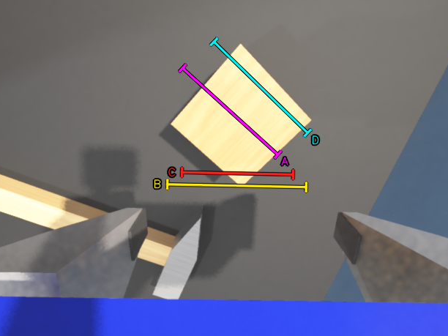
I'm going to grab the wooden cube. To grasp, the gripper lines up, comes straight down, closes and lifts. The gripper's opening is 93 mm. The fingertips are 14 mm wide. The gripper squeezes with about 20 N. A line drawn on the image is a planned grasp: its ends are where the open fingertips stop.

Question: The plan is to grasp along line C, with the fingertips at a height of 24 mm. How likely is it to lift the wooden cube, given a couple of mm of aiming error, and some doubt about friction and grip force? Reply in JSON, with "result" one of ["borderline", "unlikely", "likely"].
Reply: {"result": "unlikely"}
